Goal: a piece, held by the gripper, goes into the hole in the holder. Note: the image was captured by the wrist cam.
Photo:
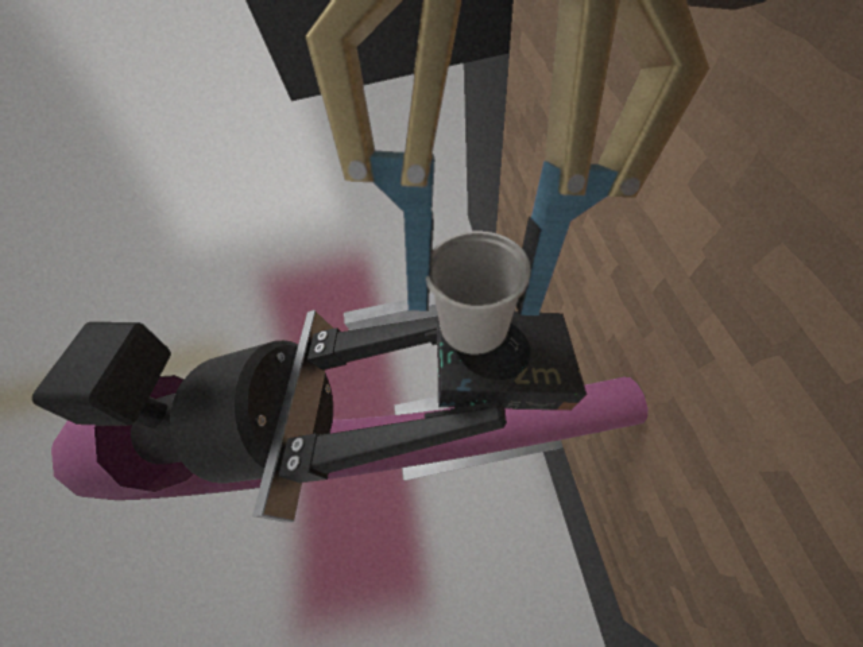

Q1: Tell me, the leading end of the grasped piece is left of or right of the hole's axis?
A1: Left
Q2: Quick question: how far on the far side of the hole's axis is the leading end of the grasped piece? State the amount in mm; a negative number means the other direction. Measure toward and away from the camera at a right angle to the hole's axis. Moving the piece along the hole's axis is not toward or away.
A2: 1.9
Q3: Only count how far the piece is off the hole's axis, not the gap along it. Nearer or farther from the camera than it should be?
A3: farther
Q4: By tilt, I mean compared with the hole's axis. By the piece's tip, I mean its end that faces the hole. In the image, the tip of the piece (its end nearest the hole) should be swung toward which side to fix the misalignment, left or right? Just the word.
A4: left
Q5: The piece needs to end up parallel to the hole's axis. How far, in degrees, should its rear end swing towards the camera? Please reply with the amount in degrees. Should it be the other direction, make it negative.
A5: -5.6
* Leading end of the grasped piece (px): [473, 324]
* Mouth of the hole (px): [493, 346]
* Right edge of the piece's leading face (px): [506, 332]
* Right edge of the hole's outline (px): [530, 358]
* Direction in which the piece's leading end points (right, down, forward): [0.07, 0.56, 0.83]
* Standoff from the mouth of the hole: 7.4 mm
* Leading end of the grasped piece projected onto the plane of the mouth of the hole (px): [471, 335]
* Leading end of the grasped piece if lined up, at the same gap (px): [497, 335]
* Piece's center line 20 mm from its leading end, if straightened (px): [483, 290]
